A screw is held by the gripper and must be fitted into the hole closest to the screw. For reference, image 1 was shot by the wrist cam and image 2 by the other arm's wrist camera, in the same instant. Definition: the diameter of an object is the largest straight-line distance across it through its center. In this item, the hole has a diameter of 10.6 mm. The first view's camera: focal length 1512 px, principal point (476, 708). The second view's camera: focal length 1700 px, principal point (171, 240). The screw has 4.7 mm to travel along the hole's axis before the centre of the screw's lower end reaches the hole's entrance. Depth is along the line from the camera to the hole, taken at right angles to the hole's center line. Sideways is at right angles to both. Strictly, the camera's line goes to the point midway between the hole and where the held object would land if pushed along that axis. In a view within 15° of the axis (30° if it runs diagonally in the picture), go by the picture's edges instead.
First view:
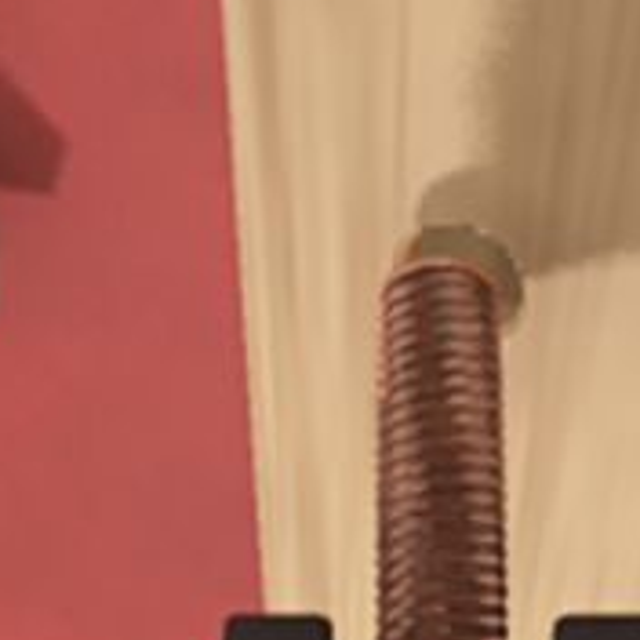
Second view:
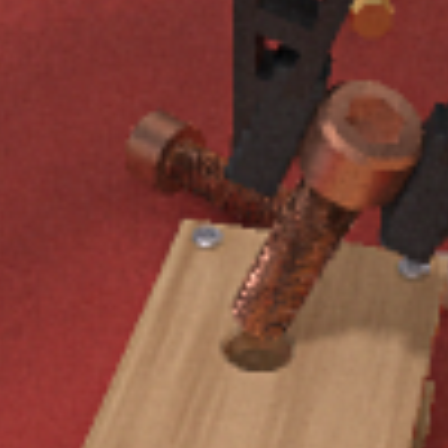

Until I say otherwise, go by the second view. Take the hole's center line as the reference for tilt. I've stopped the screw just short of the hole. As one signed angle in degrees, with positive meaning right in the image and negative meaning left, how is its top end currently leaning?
17.2°
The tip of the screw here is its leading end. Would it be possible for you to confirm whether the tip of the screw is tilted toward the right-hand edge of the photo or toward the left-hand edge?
It is tilted toward the left-hand edge.
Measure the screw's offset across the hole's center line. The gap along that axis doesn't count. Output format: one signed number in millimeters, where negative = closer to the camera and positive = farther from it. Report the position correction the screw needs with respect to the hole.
-2.6
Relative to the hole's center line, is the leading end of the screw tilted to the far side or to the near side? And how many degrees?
17.1° to the far side
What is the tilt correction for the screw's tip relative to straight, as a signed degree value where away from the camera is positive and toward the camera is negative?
-17.1°
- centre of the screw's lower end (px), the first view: (439, 293)
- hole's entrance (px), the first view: (460, 284)
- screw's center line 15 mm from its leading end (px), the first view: (440, 455)
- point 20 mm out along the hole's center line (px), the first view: (374, 444)
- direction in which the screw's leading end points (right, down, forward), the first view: [-0.02, -0.92, 0.38]
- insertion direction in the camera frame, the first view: [0.32, -0.76, 0.56]
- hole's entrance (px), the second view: (258, 347)
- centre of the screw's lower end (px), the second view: (260, 313)
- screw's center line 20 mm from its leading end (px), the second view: (303, 241)
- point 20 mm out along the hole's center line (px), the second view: (261, 244)
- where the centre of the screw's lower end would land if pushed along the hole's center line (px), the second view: (259, 337)
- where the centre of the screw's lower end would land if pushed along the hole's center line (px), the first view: (458, 258)
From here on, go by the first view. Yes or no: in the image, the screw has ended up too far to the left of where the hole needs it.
Yes
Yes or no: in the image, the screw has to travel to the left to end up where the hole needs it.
No
